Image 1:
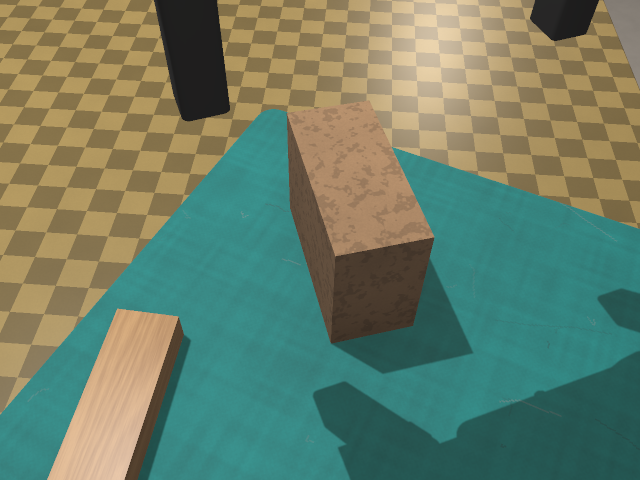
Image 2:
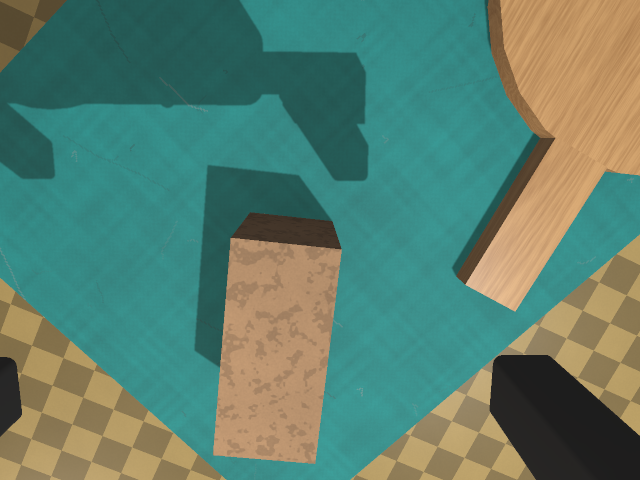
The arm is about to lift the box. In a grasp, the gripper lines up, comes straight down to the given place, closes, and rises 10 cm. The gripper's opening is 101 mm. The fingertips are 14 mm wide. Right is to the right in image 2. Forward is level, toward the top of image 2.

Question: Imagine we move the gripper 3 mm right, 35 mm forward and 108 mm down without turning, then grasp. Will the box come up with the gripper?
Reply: No
